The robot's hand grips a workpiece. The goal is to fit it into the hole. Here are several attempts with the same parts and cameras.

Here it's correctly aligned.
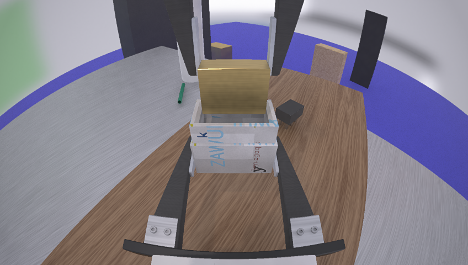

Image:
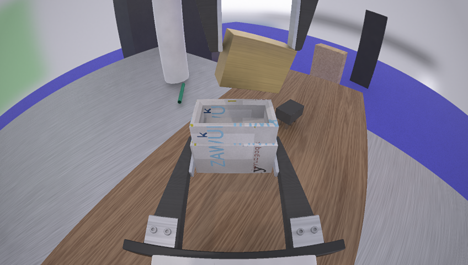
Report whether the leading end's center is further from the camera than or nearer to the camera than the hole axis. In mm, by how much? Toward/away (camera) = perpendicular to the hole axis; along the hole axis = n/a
3.3 mm further
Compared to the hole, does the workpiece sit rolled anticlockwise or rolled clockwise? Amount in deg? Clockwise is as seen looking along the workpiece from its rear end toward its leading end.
16° anticlockwise
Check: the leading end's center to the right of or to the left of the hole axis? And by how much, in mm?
7.2 mm right
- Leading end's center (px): [247, 83]

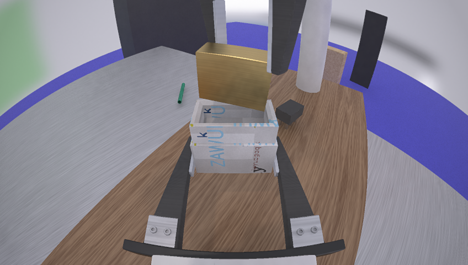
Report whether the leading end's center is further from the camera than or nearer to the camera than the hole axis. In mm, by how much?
3.4 mm nearer
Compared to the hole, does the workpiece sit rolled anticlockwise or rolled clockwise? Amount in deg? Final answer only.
15° clockwise
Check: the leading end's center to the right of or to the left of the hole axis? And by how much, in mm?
0.1 mm right
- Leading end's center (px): [234, 97]

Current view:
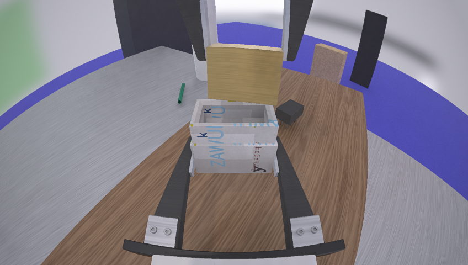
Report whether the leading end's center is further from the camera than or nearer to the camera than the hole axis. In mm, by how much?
4.4 mm nearer
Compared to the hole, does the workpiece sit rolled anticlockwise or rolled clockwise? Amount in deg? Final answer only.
10° clockwise
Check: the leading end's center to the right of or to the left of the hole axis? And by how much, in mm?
5.2 mm right
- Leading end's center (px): [243, 96]

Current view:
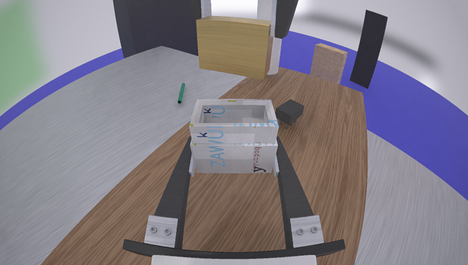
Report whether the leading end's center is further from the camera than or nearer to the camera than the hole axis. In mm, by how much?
3.7 mm further
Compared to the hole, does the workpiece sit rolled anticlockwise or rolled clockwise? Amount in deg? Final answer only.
21° clockwise
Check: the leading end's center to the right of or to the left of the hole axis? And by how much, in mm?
0.3 mm right
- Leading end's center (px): [234, 68]

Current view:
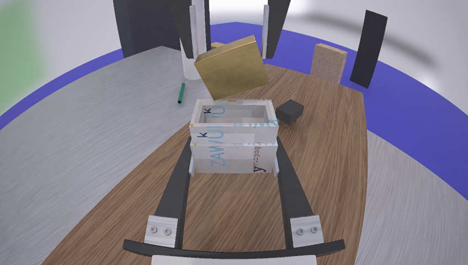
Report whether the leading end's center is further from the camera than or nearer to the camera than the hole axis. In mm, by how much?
12.5 mm further
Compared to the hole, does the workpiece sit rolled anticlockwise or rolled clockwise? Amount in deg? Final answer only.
2° clockwise
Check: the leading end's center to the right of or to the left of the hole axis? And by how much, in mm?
4.1 mm right
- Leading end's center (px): [241, 86]

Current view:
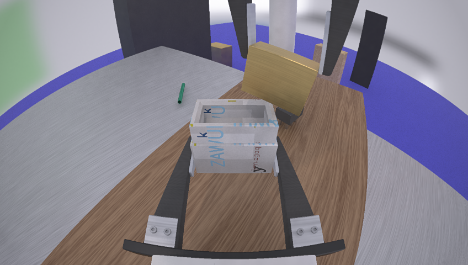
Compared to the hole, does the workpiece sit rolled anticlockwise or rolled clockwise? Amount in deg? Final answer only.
31° clockwise
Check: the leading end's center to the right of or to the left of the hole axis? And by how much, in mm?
22.3 mm right
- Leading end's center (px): [273, 97]

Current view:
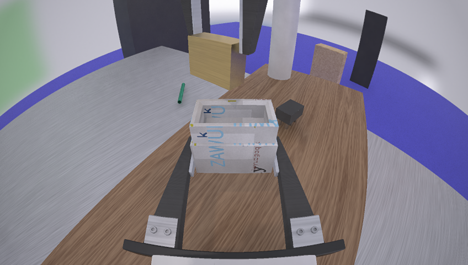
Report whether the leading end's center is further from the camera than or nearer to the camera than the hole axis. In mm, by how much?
19.3 mm further
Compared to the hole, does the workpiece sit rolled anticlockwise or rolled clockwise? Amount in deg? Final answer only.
40° clockwise
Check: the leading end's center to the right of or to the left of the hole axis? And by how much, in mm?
10.6 mm left
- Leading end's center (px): [215, 78]
